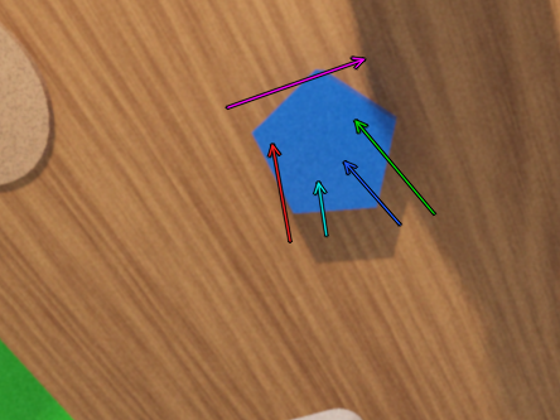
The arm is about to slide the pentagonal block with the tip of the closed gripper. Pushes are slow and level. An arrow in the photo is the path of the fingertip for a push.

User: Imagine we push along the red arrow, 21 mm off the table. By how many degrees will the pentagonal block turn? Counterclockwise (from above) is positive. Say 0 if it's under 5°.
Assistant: -38
